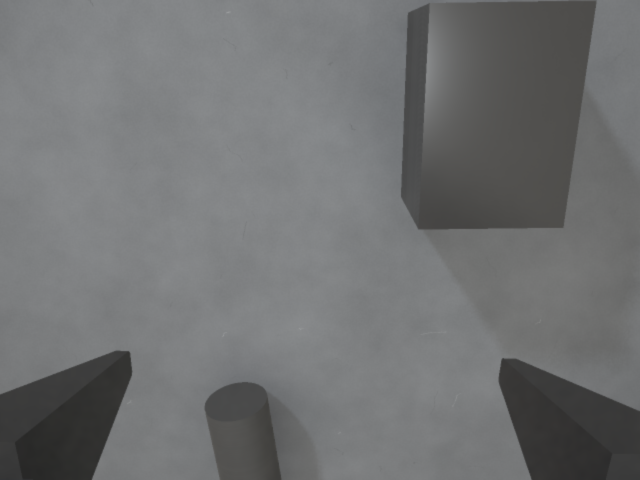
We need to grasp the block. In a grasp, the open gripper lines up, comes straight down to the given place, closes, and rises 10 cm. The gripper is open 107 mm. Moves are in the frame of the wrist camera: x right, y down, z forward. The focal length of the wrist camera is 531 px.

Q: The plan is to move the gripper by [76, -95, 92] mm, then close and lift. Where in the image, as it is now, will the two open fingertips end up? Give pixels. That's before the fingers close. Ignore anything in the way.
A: [365, 111] and [595, 116]

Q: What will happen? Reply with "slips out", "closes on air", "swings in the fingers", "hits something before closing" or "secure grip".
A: secure grip

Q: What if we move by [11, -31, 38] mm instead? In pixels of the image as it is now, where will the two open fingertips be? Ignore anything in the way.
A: [199, 251] and [494, 257]

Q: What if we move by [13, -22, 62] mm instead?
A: [218, 271] and [481, 276]

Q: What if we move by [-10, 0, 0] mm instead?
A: [97, 362] and [465, 369]

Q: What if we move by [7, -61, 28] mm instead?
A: [181, 165] and [493, 172]
